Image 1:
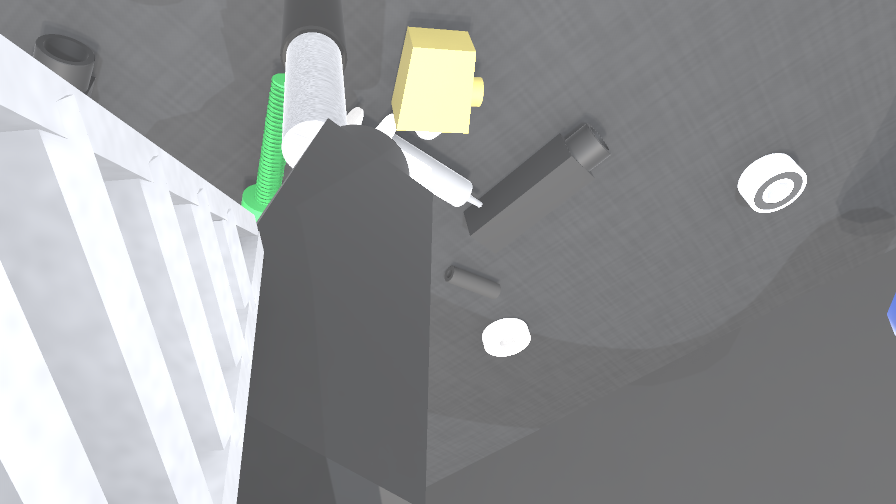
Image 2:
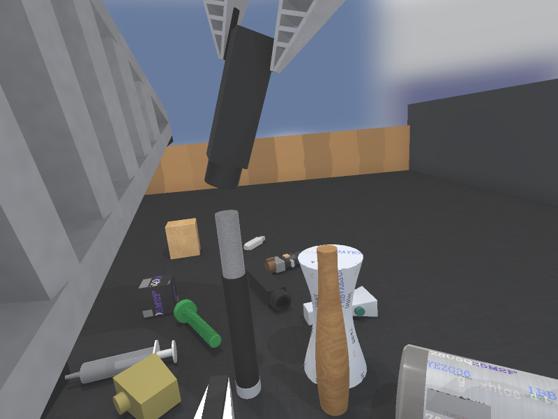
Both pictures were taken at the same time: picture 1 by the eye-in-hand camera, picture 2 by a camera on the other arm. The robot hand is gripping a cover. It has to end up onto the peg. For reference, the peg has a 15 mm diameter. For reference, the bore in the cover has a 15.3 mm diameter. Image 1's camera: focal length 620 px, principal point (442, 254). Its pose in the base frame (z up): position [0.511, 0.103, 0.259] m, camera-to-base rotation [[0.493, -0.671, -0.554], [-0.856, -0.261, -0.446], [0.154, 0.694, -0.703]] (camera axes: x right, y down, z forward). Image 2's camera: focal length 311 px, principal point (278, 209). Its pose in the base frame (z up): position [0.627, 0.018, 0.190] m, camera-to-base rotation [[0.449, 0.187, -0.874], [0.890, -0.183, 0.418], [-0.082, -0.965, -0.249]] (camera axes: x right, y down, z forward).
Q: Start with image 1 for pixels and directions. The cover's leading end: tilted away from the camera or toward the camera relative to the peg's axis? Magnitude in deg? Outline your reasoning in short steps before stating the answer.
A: If it were straight, the cover would be seen about 37° from end-on
It's seen about 20° from end-on
Its rear end leans 37 - 20 = 17° toward the camera, so its leading end points away from the camera
Answer: Away, 17 degrees
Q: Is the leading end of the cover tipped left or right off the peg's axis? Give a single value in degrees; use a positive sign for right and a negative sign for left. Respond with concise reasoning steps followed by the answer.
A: Leading end at (357, 175)
50 mm back along its center line: (309, 308)
If it were straight, that would be at (378, 394)
The difference has a component of 64.1 px left
At about 7.79 px/mm, that's 64.1 / 7.79 = 8.2 mm
Its rear end leans asin(8.2 / 50) = 9° that way, so its leading end points right
Answer: +9
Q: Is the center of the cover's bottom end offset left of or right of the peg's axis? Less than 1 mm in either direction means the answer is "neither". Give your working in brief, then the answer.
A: Leading end at (357, 175), peg at (315, 149)
Gap along the axis ≈ 21.0 mm
Pushed straight on, it lands at (352, 117)
Its miss has a component of 38.1 px right
Scale that way ≈ 4.57 px/mm
Offset = 38.1 / 4.57 = 8.3 mm
Answer: Right
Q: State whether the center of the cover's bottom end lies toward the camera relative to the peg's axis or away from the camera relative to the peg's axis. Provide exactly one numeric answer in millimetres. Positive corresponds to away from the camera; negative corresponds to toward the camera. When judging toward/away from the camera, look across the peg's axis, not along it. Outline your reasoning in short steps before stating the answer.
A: Image 1: leading end at (357, 175), peg at (315, 149)
Image 2: leading end at (221, 183), peg at (226, 212)
Let g be the gap along the axis, d the offset away from image 1's camera, and s the offset to the right in image 1
s ≈ 8.3 mm
In image 1 it looks 4.9 mm out along the axis: 0.57 g + 0.82 d - 0.04 s = 4.9
In image 2 it looks 17.6 mm out along the axis: 0.97 g + 0.18 d - 0.16 s = 17.6
Solving: g = 21.0 mm, d = -8.2 mm
Answer: -8.2
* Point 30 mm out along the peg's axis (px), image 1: (317, 239)
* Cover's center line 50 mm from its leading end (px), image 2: (240, 98)
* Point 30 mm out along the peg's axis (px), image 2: (220, 166)
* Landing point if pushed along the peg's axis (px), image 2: (225, 217)
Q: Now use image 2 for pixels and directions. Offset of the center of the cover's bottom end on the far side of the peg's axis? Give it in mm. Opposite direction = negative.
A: -11.6
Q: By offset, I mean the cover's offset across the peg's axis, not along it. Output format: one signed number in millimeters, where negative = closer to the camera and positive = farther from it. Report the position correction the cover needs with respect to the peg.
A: 11.6
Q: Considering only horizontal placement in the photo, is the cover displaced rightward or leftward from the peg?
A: It's displaced leftward.
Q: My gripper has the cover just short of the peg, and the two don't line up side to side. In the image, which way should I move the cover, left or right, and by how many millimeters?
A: Right, 0.9 mm
